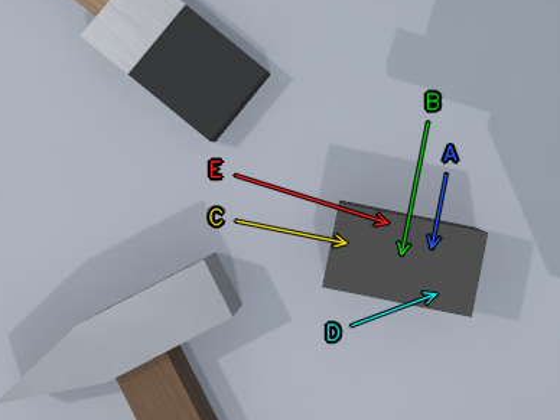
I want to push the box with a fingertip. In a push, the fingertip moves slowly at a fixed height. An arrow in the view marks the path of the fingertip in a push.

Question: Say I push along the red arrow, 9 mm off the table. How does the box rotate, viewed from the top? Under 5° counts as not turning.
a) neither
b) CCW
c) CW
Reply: c
